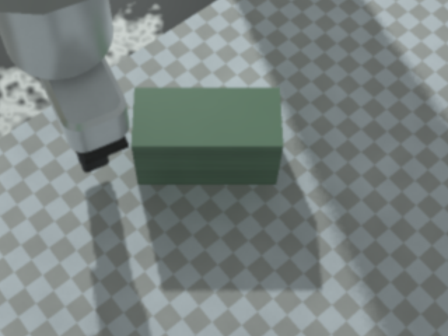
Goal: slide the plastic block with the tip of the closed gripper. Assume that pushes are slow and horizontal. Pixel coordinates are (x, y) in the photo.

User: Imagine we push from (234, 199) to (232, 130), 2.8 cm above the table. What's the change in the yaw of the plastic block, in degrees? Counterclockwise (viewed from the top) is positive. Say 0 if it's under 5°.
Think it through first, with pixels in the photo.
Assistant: In the photo, it goes mostly up.
The center of mass is at (207, 137).
The push's line passes right of the center of mass.
Pushing up, right of the center of mass, turns it counterclockwise.
Answer: 33
